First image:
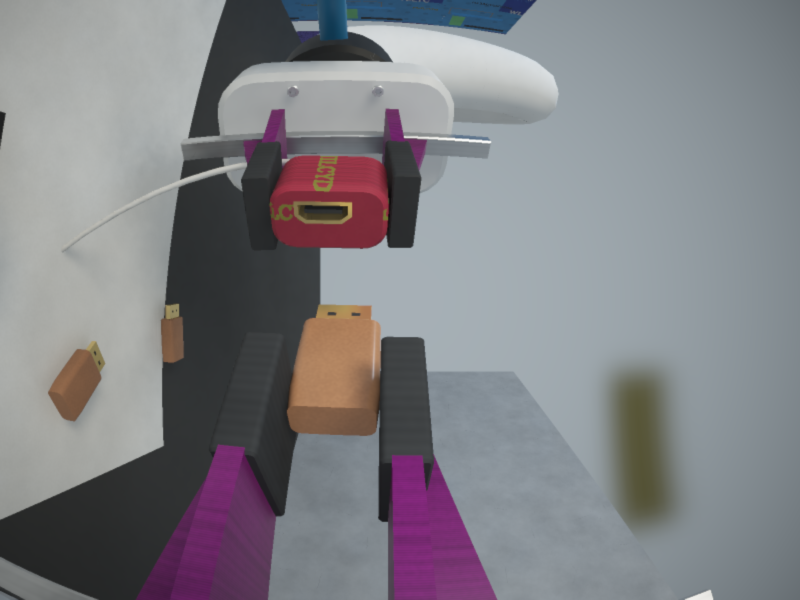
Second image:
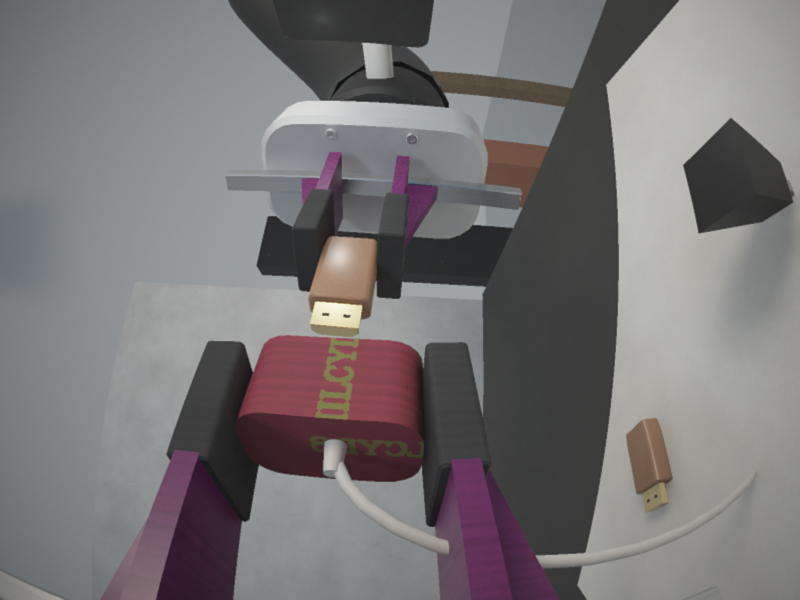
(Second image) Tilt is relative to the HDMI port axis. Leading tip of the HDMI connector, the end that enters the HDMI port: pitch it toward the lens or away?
Toward the lens
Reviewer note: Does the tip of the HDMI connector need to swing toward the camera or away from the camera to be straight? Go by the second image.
The tip needs to swing 8.8° toward the camera.
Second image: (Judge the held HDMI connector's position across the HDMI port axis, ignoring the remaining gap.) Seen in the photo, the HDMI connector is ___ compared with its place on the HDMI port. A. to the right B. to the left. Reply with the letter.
B
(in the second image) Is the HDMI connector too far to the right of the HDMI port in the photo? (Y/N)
N
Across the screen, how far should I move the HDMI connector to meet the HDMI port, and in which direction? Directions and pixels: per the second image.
4.8 mm to the right
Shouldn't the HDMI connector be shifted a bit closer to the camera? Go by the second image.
Yes
